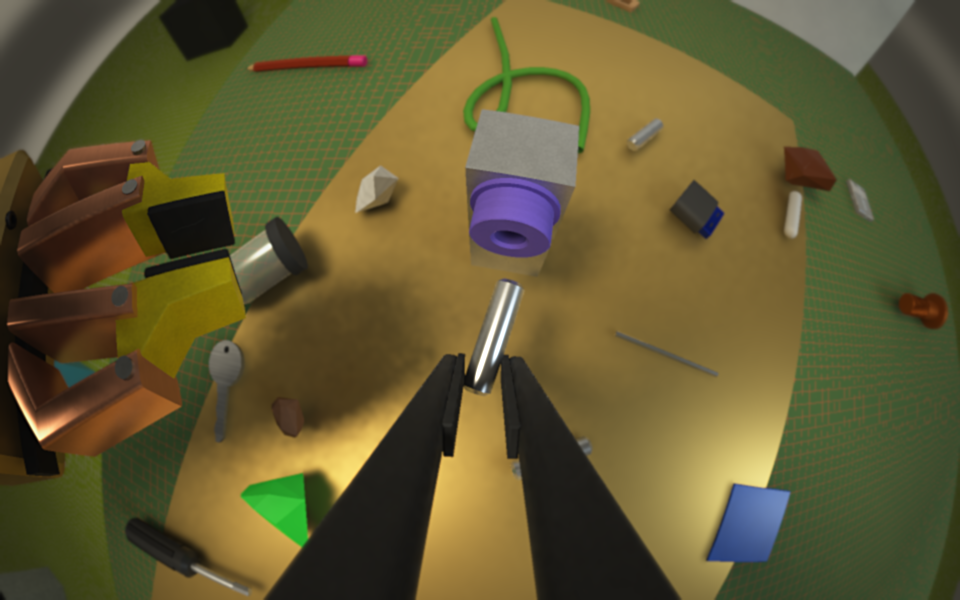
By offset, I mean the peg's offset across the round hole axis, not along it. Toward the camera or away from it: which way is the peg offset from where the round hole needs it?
Away

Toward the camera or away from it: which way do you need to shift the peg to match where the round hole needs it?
Toward

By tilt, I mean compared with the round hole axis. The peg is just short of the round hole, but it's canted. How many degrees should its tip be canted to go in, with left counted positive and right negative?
+8°

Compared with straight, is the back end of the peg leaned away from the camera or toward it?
Away from the camera

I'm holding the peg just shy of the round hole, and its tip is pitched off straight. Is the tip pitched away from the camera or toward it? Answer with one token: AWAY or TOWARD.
TOWARD

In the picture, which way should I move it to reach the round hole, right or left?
left

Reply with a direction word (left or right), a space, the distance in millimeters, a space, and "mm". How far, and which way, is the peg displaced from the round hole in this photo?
right 3 mm
